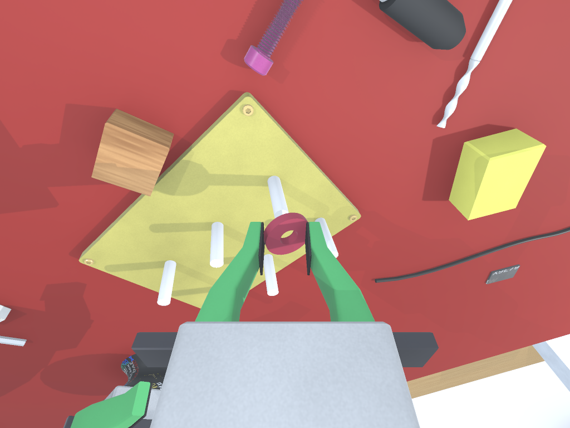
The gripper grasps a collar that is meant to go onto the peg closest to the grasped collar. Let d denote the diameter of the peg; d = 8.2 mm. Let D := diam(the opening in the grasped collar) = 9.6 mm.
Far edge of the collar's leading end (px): (288, 245)
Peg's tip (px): (281, 215)
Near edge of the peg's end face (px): (280, 210)
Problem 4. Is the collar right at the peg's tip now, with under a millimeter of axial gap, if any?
No
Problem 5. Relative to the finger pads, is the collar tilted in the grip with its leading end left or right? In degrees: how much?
22 degrees left
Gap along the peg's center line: 12.5 mm
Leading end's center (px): (285, 231)
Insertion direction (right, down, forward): [-0.16, -0.66, 0.74]
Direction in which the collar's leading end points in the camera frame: [-0.37, -0.62, 0.69]
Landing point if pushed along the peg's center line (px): (281, 215)
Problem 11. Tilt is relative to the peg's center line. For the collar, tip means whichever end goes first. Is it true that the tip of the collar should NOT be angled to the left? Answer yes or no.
yes
